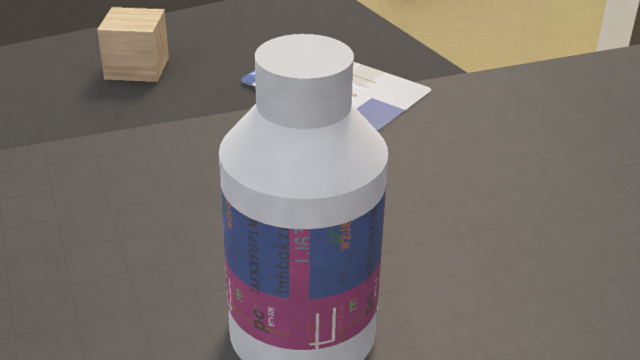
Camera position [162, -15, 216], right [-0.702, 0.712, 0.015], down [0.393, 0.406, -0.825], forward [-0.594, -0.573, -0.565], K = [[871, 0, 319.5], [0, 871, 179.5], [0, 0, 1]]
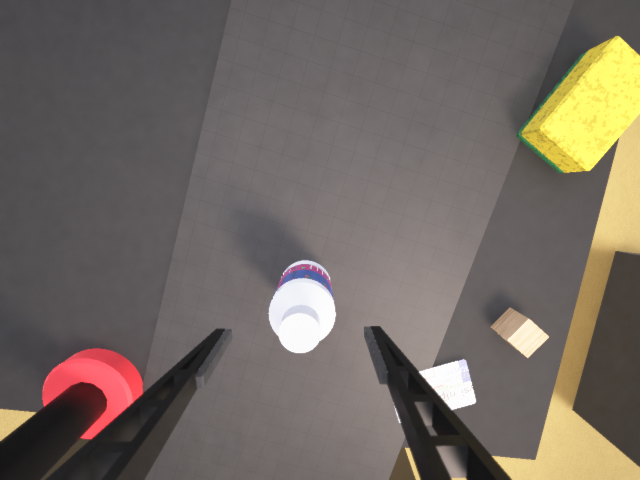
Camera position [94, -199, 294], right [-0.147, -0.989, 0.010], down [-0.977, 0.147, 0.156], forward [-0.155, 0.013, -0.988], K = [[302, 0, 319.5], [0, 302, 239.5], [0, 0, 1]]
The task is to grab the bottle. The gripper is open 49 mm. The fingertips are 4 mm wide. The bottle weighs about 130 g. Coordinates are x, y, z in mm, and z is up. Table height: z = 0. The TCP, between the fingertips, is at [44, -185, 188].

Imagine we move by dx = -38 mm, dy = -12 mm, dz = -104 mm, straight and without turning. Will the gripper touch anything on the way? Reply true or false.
true
